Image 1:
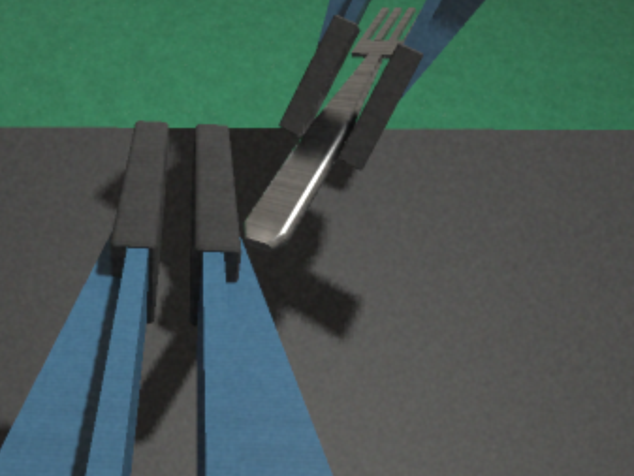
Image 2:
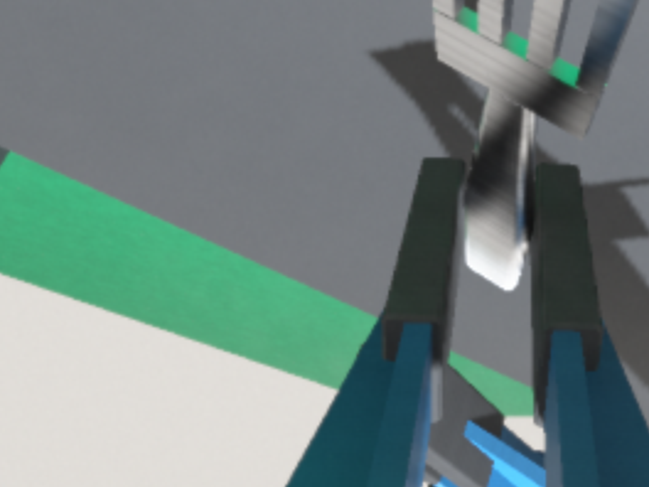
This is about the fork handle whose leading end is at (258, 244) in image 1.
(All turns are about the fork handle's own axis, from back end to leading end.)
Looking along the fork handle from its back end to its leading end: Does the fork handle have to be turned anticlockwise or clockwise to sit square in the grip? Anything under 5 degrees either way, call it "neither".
anticlockwise
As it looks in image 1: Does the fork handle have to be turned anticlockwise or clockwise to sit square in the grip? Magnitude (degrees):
29 degrees clockwise
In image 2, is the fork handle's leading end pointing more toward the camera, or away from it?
away
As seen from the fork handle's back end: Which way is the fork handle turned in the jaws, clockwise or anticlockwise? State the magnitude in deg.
29 degrees clockwise
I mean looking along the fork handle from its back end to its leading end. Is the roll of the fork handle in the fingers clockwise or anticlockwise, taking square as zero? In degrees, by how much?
29 degrees clockwise
